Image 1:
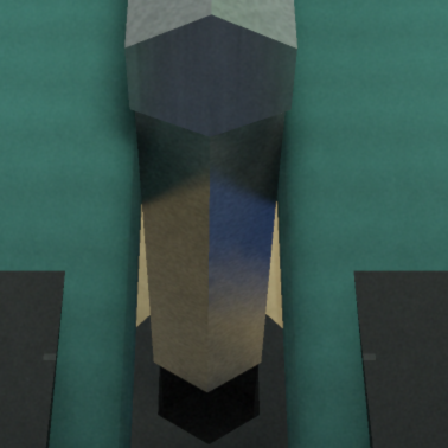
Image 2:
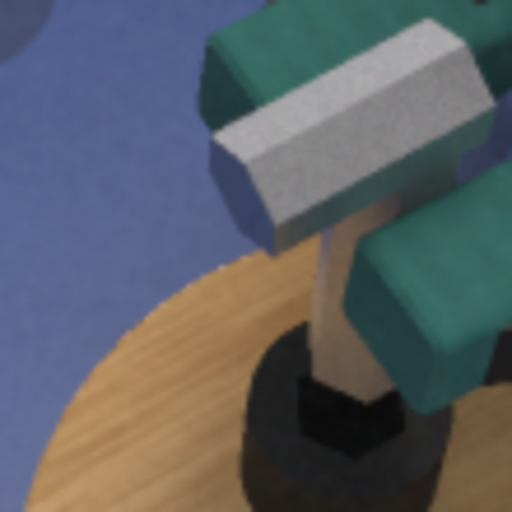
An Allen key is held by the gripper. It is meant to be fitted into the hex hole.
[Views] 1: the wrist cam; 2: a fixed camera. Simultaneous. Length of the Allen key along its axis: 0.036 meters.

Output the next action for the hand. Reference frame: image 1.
It's lined up and straight, so push it straight in.
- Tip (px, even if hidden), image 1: x=207, y=336
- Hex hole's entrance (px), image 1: x=208, y=386
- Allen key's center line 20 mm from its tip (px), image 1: x=209, y=165
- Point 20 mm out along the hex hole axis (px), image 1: x=208, y=246
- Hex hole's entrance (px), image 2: x=350, y=405
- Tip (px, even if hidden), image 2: x=362, y=352
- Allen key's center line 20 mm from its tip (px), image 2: x=385, y=208
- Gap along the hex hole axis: 8.3 mm
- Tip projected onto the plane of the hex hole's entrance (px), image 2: x=352, y=405
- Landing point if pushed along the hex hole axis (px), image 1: x=207, y=387
